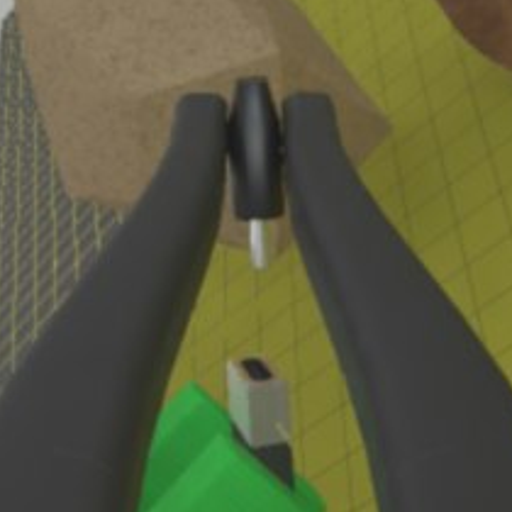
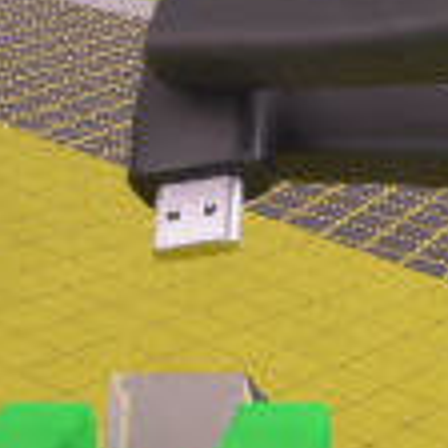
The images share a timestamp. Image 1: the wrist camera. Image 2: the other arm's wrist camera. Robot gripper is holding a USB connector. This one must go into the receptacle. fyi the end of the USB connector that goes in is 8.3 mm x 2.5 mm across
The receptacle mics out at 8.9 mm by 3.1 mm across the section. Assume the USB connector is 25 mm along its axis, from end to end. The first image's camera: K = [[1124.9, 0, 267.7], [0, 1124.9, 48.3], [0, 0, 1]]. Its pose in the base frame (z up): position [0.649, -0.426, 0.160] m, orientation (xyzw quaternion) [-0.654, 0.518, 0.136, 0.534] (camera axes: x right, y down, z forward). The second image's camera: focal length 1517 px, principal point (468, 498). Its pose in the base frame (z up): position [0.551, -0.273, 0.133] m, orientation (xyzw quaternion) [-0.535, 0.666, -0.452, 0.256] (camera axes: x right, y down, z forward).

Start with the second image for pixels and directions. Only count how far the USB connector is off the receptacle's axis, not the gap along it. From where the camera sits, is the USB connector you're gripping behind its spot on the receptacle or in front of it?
Behind
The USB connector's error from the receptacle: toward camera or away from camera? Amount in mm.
Away from camera, 2 mm.
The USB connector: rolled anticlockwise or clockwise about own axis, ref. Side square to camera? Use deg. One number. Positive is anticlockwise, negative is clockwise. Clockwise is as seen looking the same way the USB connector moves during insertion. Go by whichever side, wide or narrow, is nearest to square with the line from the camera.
-27
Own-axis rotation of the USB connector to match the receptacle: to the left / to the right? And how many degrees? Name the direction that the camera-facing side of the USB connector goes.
15° right
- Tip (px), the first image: (262, 260)
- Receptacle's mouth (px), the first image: (256, 369)
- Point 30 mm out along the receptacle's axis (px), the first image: (242, 149)
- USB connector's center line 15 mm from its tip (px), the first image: (255, 150)
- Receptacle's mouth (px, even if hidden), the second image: (183, 387)
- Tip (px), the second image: (195, 252)
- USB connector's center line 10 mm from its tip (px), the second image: (202, 159)
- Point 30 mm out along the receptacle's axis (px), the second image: (207, 99)
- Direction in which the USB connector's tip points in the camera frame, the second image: [0.00, 0.92, -0.38]
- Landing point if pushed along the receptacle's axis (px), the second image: (183, 396)
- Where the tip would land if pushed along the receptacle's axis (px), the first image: (269, 366)
